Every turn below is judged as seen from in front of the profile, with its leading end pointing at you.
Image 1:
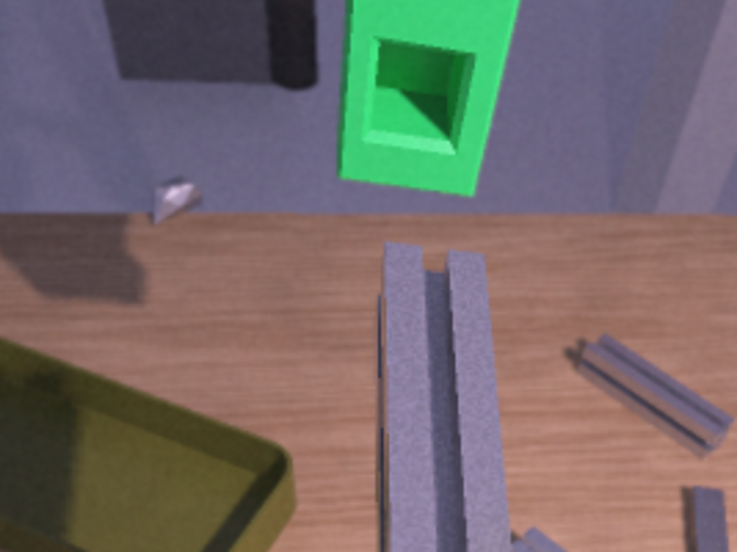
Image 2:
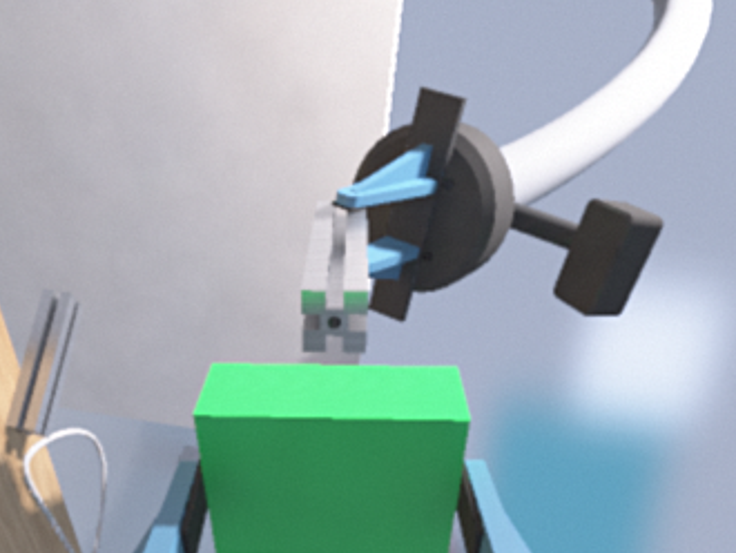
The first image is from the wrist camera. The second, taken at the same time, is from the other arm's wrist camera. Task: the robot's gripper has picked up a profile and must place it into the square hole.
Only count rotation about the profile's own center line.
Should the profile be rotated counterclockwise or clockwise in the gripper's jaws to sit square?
clockwise
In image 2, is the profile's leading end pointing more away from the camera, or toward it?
toward
